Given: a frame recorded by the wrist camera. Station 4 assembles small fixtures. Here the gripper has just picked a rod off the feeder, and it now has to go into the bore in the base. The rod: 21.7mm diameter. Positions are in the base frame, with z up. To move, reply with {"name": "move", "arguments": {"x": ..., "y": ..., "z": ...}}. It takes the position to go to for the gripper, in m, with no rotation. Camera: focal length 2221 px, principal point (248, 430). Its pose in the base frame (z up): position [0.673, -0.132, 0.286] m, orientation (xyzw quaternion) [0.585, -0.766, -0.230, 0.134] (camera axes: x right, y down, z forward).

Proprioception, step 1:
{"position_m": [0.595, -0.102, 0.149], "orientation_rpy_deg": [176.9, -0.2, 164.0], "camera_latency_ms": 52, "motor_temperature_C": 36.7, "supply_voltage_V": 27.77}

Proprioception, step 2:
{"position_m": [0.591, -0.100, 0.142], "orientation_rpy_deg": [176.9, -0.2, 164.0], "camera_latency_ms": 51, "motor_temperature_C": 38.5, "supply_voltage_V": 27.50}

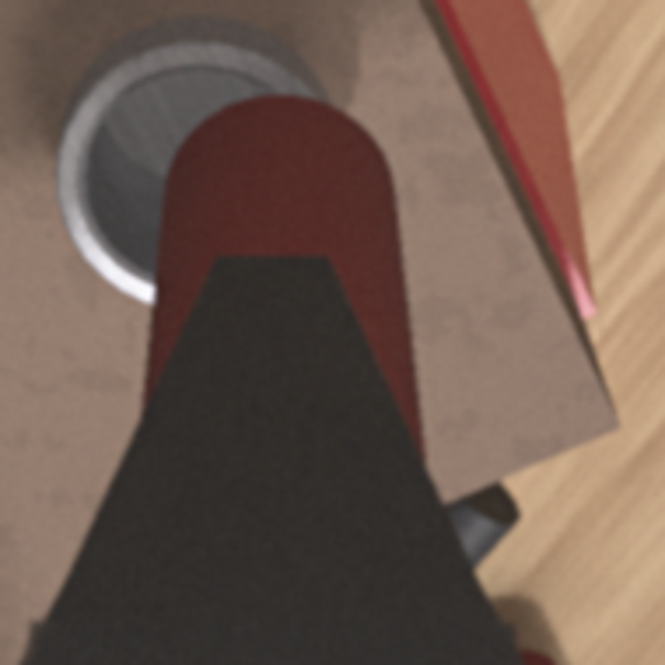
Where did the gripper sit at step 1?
[0.595, -0.102, 0.149]

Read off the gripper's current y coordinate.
-0.100 m
